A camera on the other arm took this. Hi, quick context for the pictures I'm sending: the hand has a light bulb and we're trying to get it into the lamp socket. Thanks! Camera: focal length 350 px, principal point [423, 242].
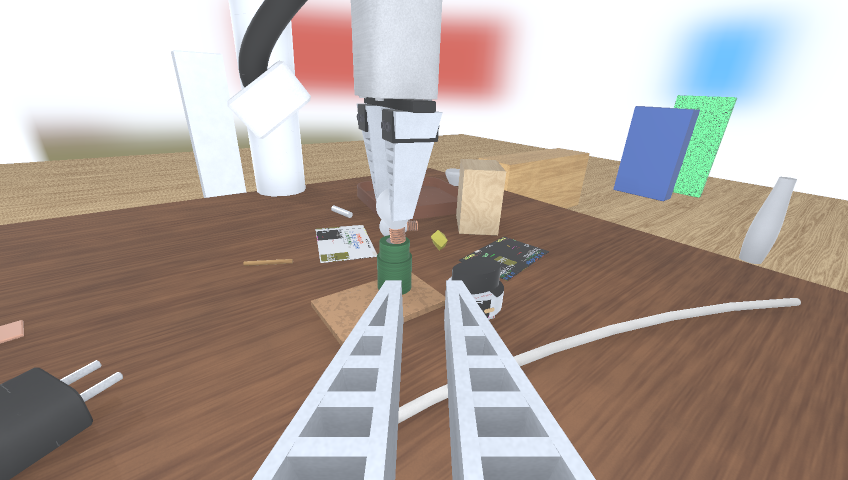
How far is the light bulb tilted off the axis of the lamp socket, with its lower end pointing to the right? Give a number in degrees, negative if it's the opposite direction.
5
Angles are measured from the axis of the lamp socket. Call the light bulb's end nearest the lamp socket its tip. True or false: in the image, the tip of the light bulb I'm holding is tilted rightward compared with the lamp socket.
True
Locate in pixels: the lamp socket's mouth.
[394, 240]
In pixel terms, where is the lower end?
[398, 240]
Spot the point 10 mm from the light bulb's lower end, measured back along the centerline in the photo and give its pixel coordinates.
[397, 228]
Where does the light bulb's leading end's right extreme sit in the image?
[405, 240]
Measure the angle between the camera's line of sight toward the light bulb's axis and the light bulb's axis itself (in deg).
64
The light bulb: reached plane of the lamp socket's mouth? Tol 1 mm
yes
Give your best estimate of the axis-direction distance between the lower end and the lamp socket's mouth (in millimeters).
0.7
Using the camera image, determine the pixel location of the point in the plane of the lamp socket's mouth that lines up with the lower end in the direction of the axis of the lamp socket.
[398, 241]
